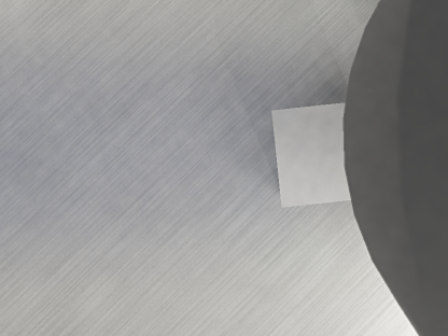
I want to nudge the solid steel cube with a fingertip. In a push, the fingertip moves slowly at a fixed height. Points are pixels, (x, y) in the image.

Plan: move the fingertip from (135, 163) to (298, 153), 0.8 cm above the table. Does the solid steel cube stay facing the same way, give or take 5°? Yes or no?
Yes

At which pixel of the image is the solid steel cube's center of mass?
(322, 152)

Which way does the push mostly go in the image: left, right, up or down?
right
